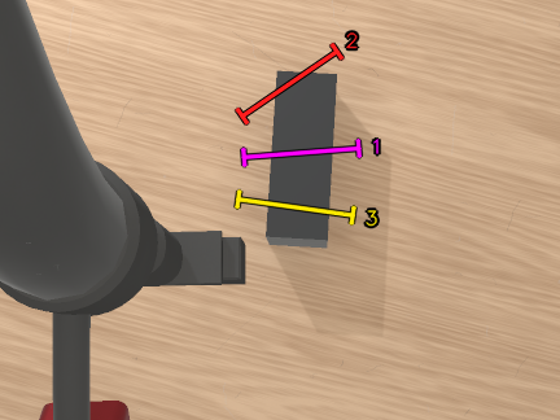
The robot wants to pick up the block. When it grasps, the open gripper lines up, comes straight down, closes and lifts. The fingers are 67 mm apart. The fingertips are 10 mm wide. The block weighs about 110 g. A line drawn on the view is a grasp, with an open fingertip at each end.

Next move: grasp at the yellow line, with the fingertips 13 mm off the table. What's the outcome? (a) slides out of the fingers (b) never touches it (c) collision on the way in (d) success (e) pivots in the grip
d
